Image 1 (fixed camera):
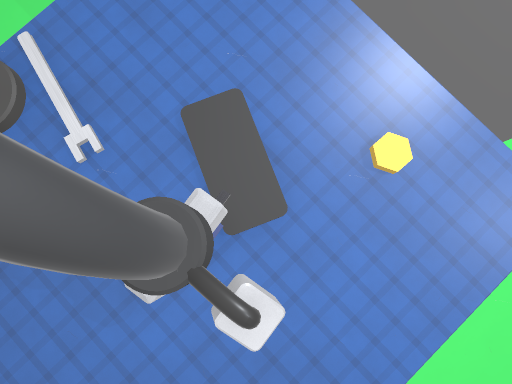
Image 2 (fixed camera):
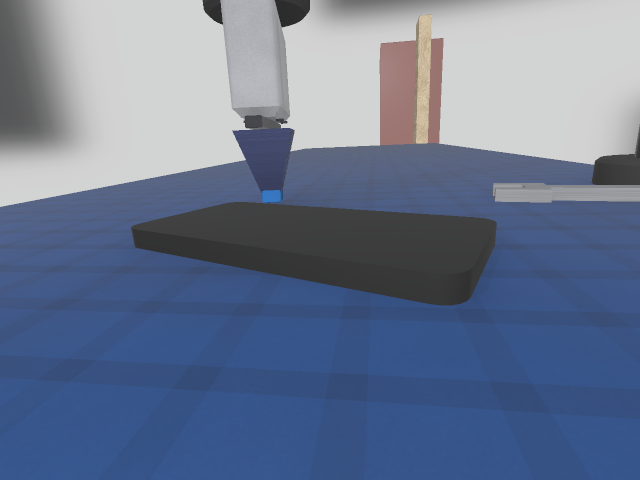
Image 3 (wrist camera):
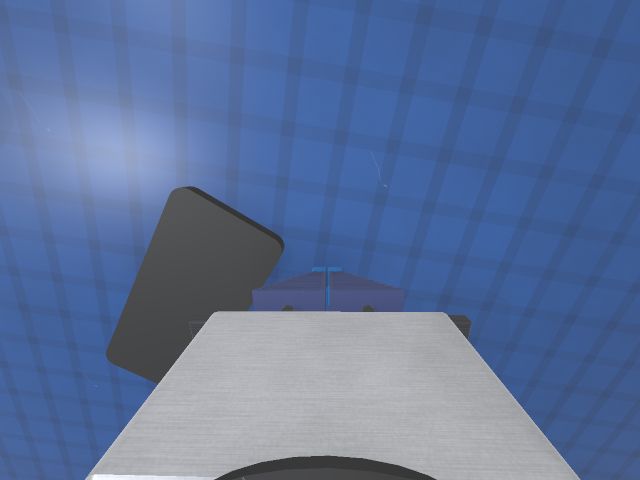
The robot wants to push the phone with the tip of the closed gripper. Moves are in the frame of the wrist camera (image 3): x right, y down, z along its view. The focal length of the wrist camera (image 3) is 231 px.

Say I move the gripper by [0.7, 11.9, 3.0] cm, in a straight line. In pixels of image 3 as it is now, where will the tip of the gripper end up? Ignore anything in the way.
[334, 422]

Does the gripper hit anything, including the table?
No

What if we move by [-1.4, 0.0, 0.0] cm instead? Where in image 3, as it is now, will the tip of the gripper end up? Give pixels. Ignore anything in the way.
[306, 275]

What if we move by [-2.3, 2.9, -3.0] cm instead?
[286, 339]
